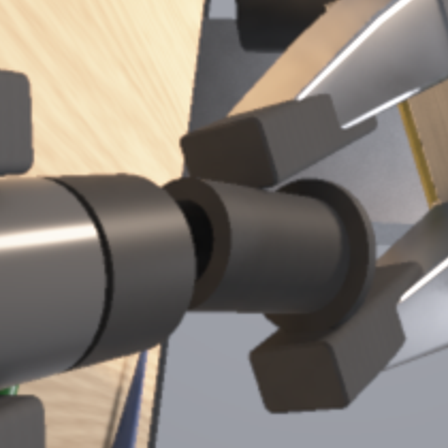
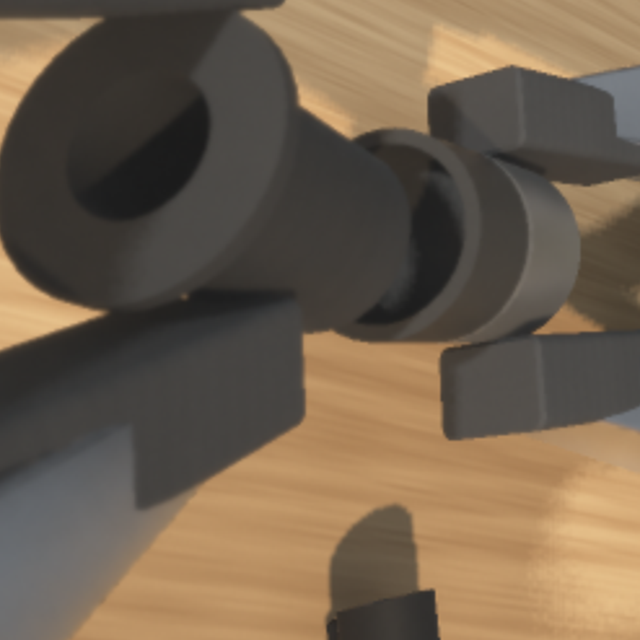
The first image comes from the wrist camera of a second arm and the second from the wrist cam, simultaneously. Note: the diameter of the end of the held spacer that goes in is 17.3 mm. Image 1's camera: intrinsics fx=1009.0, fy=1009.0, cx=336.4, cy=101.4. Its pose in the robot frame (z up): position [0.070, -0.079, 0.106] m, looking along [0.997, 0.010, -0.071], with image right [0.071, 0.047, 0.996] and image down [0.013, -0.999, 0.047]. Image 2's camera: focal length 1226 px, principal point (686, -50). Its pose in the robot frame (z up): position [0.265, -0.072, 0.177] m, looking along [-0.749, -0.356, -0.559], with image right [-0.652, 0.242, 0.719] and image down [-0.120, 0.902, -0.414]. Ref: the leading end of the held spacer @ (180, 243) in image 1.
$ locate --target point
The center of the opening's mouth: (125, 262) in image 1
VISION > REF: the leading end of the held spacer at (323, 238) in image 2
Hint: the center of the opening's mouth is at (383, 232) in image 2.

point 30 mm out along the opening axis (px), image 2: (202, 200)
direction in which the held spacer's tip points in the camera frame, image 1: [-0.57, -0.18, -0.80]
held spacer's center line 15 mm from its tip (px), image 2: (238, 194)
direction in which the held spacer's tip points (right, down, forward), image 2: [0.21, 0.44, 0.87]
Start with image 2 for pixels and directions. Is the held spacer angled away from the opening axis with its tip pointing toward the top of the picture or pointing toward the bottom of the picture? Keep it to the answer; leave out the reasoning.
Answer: down
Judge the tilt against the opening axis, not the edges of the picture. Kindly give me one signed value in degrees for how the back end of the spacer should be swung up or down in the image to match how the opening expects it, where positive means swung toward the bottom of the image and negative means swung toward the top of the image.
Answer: +9.2°
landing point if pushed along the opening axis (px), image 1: (121, 251)
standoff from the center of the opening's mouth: 10.8 mm
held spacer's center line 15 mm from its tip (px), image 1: (254, 250)
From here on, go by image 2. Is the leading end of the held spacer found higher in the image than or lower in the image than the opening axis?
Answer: lower
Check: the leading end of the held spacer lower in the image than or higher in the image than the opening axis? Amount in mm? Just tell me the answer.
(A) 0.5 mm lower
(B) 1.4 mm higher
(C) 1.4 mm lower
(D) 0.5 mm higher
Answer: C
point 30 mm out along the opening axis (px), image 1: (270, 241)
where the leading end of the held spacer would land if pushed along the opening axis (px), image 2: (378, 246)
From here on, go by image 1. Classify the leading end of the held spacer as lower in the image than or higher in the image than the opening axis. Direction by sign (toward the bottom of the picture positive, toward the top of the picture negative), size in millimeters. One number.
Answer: -1.4
